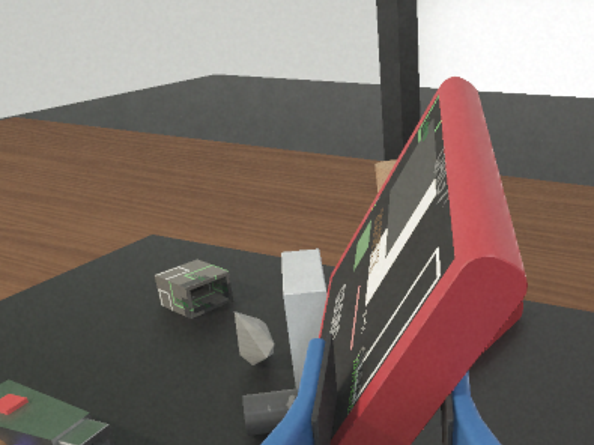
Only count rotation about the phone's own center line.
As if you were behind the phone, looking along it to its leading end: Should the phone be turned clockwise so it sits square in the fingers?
No
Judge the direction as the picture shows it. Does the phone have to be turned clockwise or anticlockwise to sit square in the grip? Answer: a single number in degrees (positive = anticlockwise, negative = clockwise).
30
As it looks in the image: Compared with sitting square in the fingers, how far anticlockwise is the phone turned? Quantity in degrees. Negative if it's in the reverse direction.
-30
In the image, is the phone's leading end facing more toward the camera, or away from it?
Away
